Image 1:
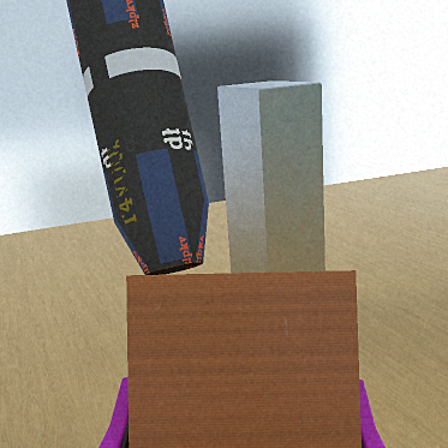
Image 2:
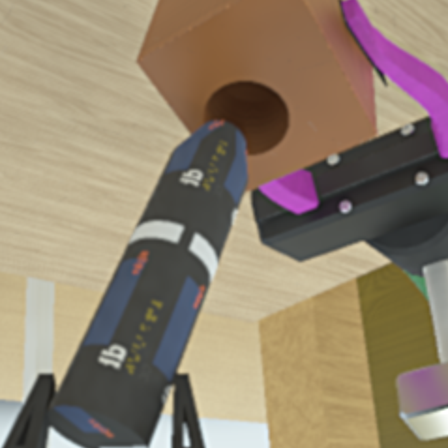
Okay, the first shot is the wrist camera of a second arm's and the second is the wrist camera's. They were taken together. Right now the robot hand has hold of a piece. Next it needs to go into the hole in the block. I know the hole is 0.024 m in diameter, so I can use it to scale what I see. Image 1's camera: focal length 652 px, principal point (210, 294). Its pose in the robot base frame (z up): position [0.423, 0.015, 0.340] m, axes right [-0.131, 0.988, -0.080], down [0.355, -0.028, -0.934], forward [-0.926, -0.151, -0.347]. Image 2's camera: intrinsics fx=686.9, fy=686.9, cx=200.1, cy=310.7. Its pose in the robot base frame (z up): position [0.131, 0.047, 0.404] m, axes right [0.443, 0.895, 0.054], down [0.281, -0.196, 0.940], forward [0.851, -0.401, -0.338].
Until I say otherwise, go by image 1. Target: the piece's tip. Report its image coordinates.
(174, 269)

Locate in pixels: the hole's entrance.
(210, 281)

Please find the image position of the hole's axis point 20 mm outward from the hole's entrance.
(208, 195)

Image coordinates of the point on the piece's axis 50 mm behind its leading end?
(128, 62)

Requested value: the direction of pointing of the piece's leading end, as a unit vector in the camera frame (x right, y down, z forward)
[0.22, 0.97, -0.06]

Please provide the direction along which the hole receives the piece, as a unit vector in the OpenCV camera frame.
[0.02, 1.00, -0.05]

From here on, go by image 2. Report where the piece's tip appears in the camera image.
(221, 140)

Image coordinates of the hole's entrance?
(246, 120)

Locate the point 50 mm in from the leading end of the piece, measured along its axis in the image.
(164, 275)

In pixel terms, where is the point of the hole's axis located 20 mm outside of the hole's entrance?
(239, 164)

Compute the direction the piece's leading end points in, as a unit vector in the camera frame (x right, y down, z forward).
[0.29, -0.79, 0.55]

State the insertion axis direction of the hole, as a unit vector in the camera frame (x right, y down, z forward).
[0.13, -0.75, 0.65]

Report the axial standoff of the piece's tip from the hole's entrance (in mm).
2.8 mm

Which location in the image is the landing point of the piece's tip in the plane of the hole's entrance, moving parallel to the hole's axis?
(222, 134)

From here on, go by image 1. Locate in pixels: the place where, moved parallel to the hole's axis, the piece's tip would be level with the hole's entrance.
(174, 281)

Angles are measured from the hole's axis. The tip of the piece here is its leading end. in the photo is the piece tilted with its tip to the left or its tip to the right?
right

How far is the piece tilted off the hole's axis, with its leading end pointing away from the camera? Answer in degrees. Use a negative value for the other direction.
-1

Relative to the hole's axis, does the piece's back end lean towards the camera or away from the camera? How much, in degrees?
away, 1°

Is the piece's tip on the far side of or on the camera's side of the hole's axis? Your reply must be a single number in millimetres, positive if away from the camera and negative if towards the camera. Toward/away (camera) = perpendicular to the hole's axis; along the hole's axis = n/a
-0.5

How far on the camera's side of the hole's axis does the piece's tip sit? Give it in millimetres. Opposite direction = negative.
0.5
